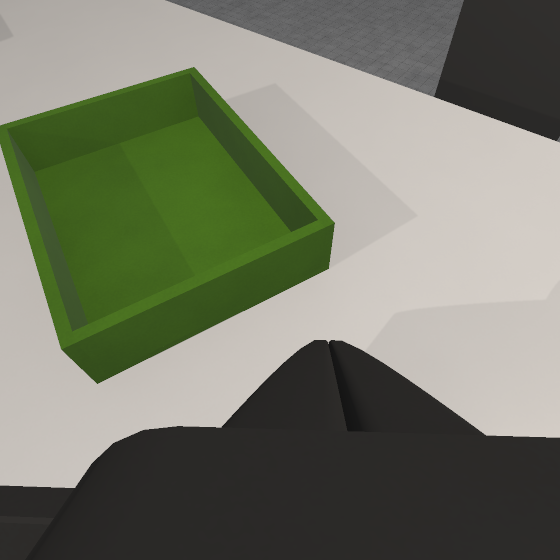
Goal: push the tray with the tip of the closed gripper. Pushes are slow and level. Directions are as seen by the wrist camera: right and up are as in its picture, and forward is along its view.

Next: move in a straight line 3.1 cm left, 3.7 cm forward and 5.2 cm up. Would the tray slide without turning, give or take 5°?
No
